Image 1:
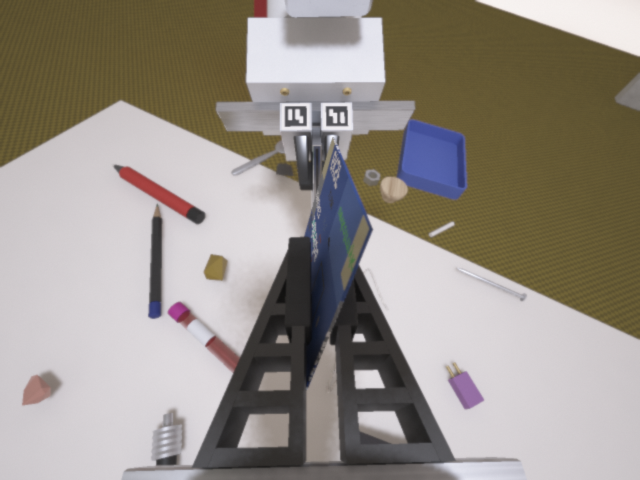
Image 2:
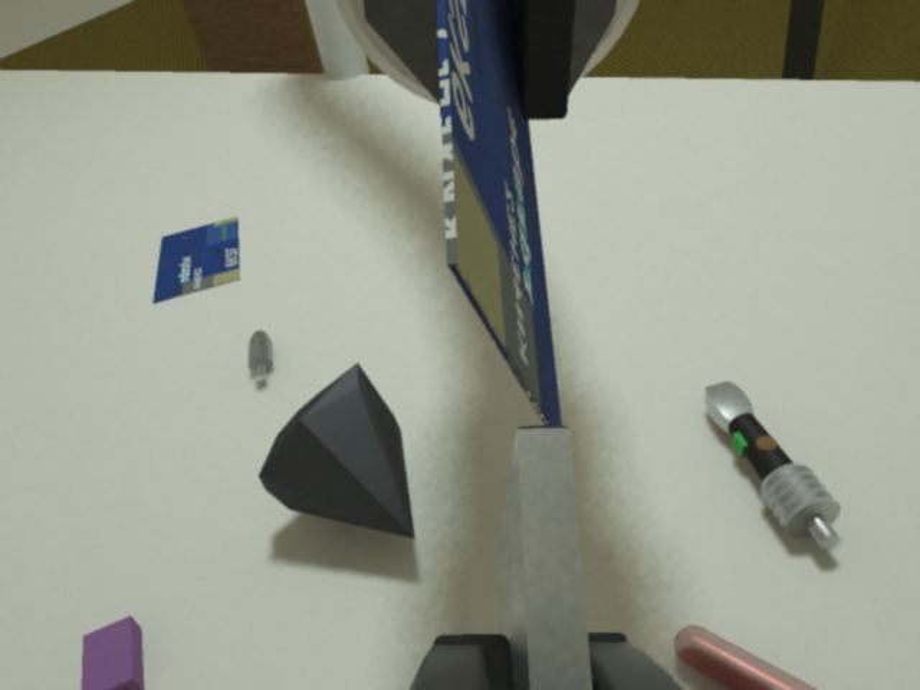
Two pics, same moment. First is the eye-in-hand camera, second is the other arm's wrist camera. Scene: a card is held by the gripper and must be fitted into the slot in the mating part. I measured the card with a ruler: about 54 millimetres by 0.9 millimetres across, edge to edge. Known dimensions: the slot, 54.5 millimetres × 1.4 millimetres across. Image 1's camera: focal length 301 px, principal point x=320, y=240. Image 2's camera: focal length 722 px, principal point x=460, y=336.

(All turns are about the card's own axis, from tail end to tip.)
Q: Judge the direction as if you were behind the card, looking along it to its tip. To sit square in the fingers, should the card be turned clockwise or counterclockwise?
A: Counterclockwise
